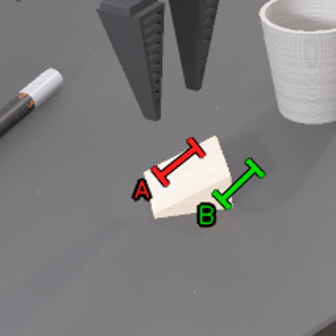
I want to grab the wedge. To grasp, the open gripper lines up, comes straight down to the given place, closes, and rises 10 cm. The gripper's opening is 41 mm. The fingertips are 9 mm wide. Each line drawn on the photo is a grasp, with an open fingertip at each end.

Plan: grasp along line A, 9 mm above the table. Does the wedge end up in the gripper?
No
